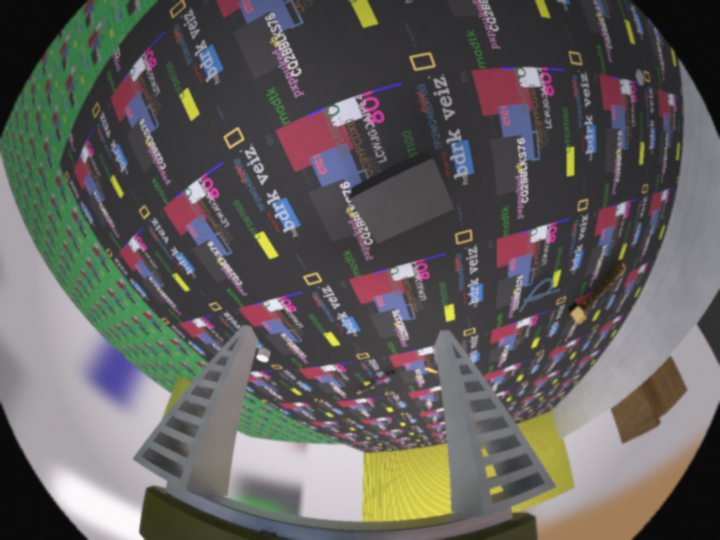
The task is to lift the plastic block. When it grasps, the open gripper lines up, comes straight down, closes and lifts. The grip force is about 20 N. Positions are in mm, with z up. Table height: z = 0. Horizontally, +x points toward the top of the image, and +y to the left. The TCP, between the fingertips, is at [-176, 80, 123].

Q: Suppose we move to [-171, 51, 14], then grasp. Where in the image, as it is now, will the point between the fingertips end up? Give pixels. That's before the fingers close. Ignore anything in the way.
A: [387, 224]

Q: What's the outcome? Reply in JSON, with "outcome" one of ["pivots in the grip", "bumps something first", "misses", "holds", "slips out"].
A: {"outcome": "slips out"}

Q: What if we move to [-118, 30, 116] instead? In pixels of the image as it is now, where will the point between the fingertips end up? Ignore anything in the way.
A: [473, 226]

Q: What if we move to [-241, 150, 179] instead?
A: [237, 451]
